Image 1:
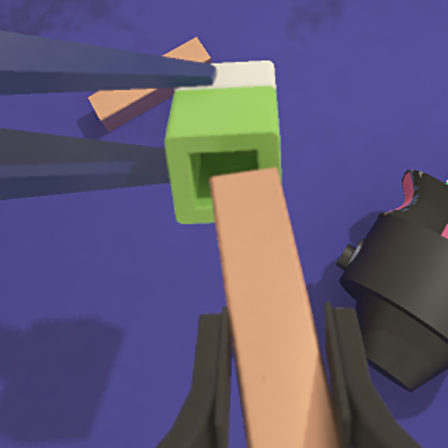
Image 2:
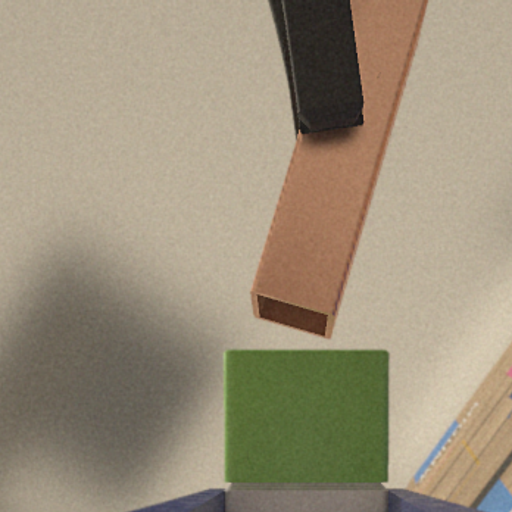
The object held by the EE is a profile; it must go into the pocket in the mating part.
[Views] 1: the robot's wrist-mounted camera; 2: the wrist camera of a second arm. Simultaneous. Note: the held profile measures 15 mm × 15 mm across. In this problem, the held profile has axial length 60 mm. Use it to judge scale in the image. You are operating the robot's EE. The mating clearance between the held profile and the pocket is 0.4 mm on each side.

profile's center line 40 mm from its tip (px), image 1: (279, 376)
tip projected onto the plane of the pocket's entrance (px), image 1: (245, 170)
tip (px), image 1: (244, 192)
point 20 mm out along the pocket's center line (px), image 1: (222, 239)
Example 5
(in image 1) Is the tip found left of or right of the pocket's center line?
right
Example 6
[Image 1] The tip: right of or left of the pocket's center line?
right
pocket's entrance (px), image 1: (225, 180)
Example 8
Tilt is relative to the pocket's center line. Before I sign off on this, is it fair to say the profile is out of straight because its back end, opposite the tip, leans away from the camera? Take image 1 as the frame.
Yes
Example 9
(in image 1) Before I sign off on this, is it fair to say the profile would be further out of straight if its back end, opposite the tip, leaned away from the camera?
Yes
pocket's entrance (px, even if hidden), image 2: (306, 359)
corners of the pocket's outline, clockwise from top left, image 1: (188, 154), (257, 151), (260, 204), (195, 207)
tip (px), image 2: (292, 316)
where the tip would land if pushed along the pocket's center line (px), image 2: (292, 362)
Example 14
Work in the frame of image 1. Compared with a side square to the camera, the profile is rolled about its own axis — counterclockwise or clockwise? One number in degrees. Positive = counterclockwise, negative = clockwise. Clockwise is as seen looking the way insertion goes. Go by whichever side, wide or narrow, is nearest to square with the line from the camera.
-4
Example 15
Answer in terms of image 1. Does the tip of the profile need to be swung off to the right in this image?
Yes.
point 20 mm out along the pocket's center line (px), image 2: (306, 241)
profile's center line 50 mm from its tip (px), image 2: (369, 58)
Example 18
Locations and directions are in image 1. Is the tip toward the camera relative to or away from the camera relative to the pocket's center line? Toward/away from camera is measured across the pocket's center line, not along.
toward
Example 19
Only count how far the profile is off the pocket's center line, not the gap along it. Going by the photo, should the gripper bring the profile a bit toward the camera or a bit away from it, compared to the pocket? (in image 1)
A bit away from the camera, 3.0 mm.
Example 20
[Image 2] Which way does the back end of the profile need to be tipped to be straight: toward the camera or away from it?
The back end needs to be tipped toward the camera.
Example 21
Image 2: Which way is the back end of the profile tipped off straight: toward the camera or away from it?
The back end is tipped away from the camera.
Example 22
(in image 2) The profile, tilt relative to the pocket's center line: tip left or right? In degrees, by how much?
left, 16°
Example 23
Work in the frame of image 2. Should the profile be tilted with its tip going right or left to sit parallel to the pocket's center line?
right
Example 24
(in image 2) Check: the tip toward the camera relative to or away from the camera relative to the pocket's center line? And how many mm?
away, 4.8 mm
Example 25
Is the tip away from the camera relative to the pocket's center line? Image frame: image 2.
yes
